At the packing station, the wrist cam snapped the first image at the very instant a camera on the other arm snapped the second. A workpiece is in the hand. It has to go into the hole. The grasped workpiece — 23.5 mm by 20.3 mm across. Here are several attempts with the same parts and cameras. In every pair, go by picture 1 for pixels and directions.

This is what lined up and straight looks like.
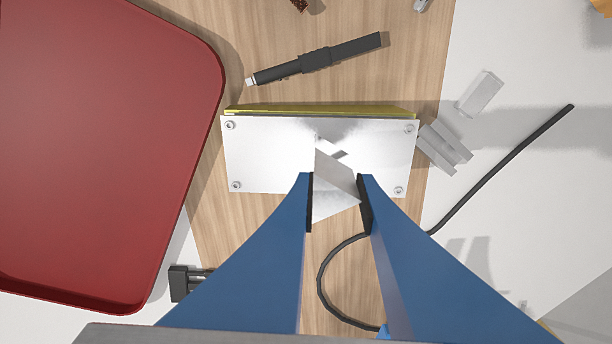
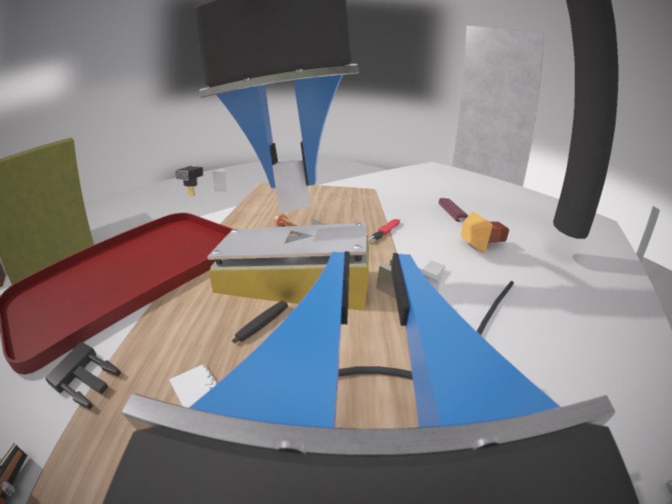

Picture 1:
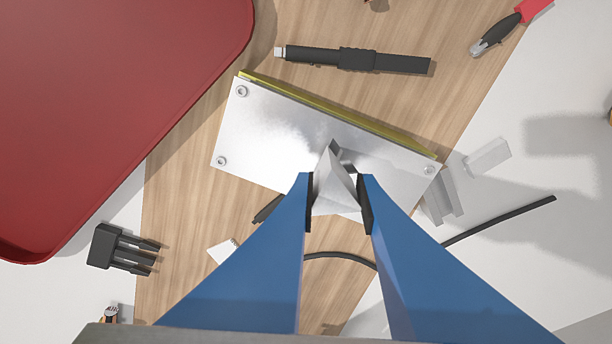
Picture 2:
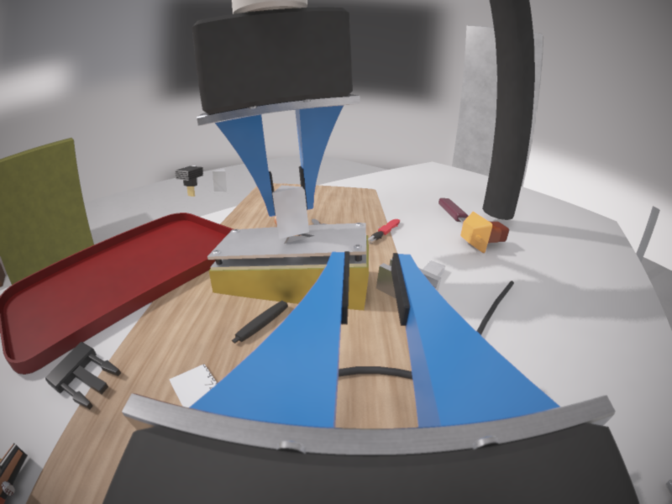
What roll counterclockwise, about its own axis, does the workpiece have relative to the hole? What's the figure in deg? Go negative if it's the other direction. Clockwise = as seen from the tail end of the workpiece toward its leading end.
-1
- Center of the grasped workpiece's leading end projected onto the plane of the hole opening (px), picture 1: (329, 166)

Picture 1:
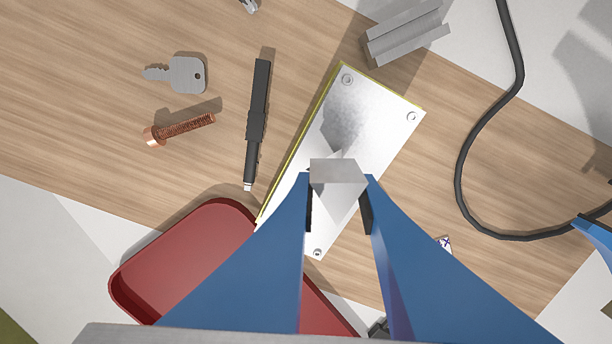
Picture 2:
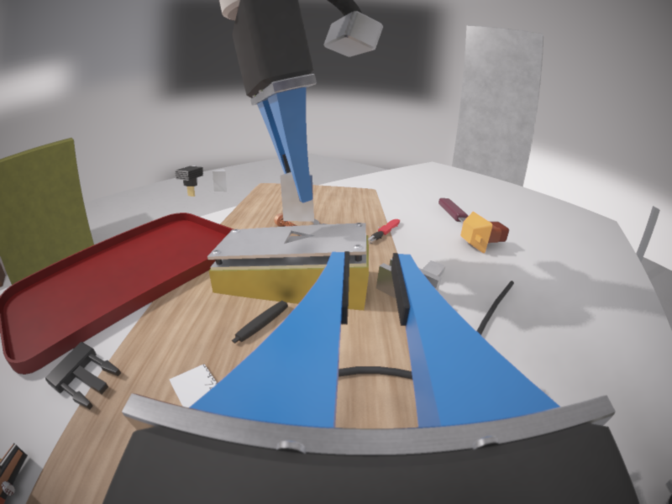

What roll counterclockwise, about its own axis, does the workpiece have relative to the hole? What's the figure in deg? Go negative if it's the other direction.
-32
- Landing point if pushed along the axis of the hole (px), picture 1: (330, 160)

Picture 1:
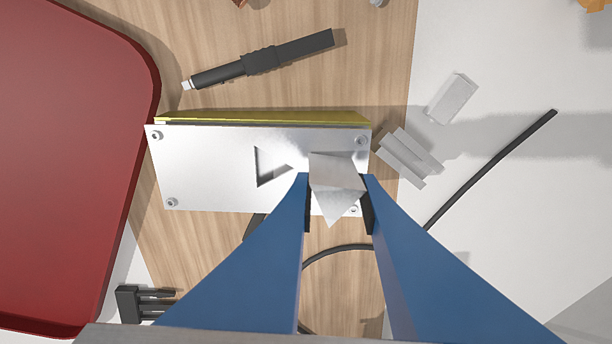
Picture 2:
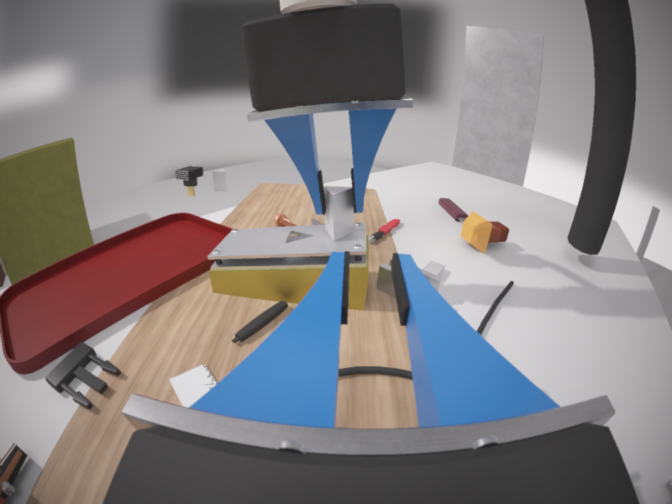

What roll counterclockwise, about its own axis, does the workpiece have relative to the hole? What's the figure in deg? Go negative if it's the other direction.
22
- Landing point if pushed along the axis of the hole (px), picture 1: (327, 167)

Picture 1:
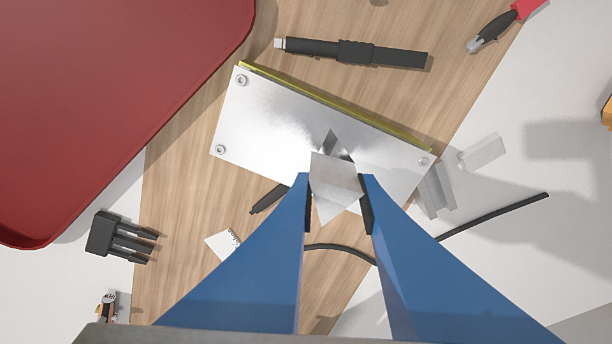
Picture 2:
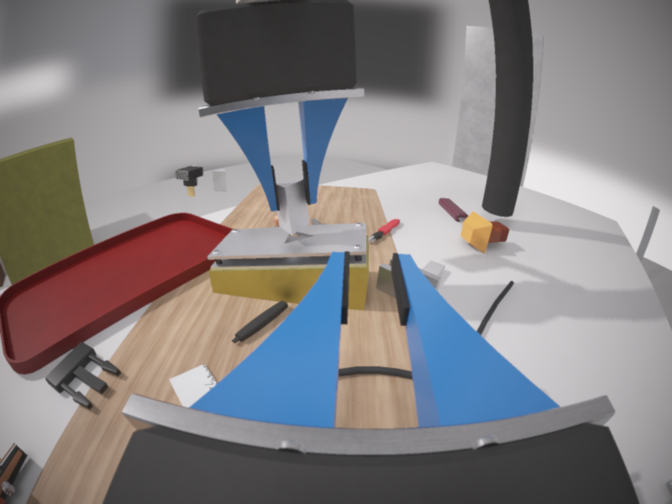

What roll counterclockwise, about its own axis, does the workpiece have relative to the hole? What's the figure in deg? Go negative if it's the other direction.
38
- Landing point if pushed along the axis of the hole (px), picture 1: (328, 162)

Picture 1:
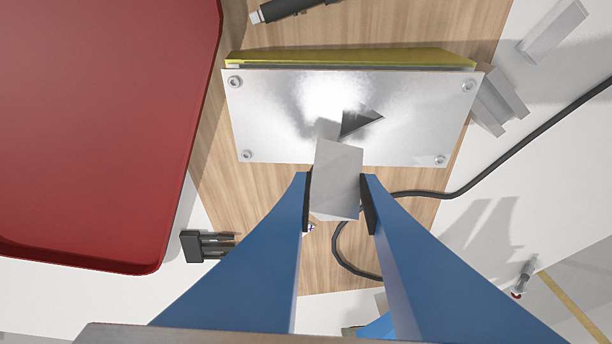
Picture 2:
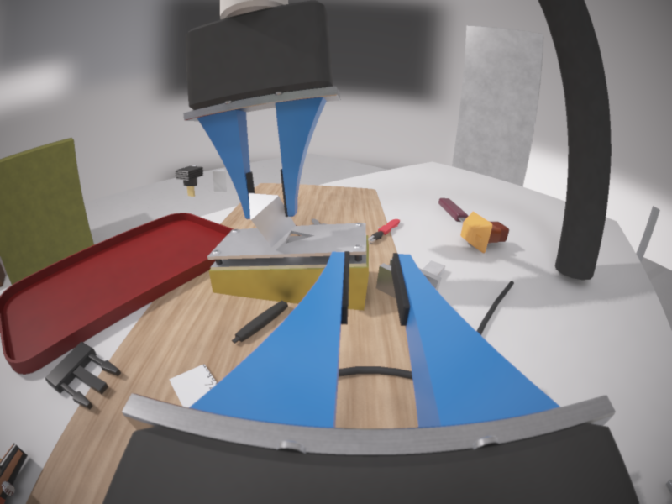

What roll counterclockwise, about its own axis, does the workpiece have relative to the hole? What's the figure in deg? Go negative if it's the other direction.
13
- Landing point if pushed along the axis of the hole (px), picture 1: (335, 138)
